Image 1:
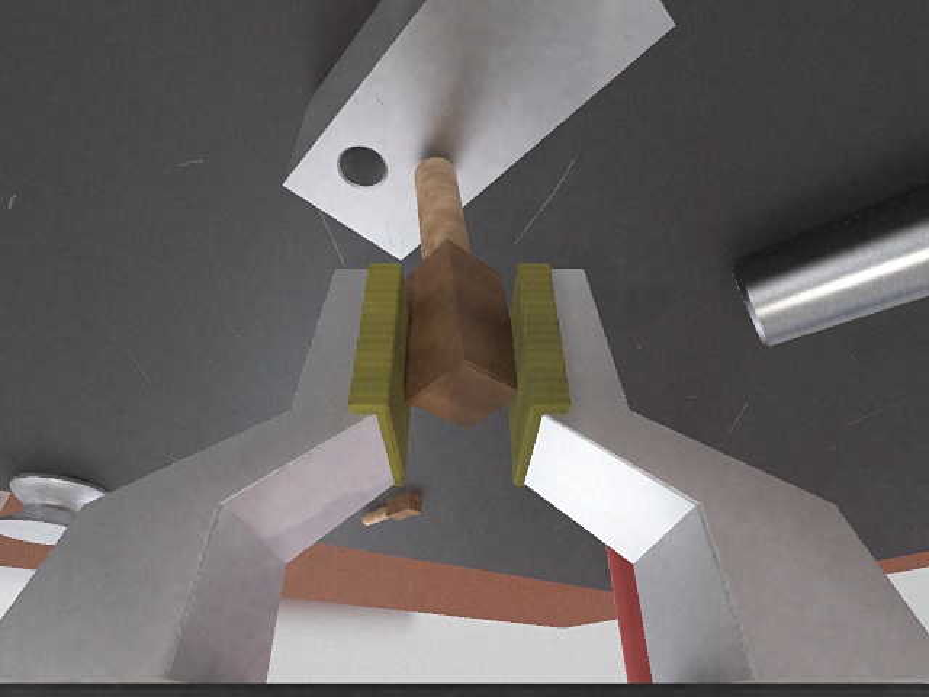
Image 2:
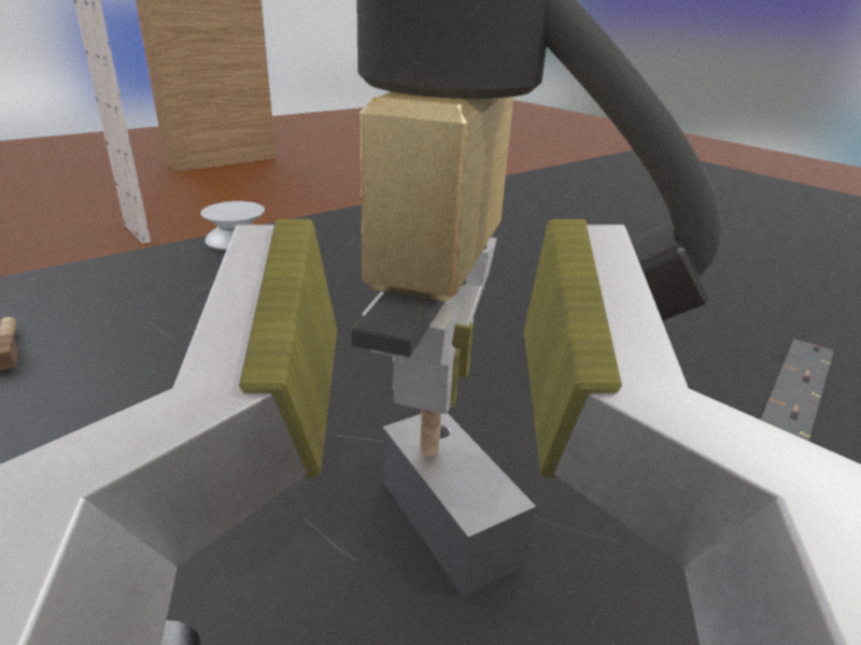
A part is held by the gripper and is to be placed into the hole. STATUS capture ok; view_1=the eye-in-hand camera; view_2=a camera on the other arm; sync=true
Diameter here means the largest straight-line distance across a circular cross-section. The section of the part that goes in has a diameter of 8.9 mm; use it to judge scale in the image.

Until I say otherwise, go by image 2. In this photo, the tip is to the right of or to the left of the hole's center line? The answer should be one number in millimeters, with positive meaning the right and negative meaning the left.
-5
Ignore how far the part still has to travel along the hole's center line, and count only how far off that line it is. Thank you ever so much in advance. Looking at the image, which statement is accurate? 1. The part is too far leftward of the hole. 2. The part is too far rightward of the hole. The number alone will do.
1
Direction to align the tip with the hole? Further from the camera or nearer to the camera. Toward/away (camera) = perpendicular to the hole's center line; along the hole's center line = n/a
Further
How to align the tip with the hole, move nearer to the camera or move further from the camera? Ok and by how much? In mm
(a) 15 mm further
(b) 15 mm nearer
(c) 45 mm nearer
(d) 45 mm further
a
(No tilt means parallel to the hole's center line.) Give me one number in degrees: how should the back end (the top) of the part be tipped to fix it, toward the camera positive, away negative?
-7°
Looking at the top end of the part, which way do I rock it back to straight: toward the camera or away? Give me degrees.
Away from the camera, 7°
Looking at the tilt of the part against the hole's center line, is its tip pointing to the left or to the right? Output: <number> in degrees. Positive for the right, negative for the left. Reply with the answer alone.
-1
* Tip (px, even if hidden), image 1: (434, 173)
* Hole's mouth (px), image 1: (362, 168)
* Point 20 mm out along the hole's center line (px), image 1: (350, 231)
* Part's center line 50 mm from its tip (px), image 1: (460, 357)
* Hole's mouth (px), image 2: (439, 431)
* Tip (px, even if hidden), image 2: (429, 450)
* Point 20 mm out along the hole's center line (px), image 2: (441, 397)
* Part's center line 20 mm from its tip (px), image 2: (430, 419)
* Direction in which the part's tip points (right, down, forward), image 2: [-0.04, 0.81, 0.58]
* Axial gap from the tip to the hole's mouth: 1 mm
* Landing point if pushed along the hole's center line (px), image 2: (429, 451)
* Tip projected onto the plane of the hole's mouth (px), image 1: (434, 171)
